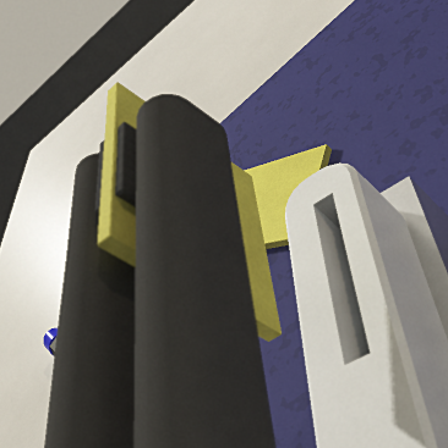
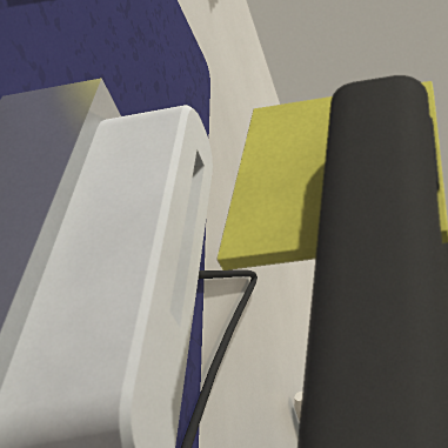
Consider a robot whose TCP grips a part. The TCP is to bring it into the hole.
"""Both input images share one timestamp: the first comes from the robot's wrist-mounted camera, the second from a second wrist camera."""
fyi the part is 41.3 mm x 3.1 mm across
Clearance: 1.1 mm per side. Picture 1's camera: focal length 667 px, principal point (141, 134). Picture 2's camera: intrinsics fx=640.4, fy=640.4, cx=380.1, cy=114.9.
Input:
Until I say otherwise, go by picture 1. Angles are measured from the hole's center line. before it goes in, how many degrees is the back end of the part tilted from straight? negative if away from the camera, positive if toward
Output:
+4.3°
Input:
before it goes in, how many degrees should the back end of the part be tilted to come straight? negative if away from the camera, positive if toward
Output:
-4.3°
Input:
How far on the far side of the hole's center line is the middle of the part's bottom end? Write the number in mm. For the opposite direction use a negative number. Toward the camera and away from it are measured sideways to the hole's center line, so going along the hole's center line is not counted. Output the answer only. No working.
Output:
5.6
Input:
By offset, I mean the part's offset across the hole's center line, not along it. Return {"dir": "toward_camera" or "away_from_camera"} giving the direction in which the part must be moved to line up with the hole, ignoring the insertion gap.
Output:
{"dir": "toward_camera"}
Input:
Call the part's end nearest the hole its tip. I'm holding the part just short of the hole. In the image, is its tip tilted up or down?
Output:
Up
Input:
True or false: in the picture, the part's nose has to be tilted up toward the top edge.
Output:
False
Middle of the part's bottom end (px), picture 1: (260, 250)
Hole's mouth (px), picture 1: (337, 268)
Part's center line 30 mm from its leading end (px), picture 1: (149, 179)
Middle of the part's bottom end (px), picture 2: (239, 180)
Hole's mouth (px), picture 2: (189, 228)
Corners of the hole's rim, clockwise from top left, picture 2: (197, 148), (204, 165), (179, 328), (169, 311)
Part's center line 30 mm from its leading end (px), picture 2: (388, 158)
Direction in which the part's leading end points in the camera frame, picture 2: [-0.98, 0.15, 0.12]
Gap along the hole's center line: 12.9 mm
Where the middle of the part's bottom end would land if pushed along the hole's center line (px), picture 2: (175, 191)
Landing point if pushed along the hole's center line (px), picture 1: (300, 283)
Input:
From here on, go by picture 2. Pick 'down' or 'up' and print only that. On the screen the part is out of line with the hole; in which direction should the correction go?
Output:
down
